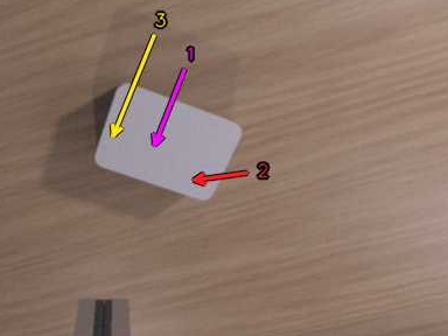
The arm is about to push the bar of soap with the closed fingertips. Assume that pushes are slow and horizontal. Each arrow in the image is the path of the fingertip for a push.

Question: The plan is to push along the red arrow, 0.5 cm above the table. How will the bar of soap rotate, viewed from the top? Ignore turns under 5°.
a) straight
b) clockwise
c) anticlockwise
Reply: b
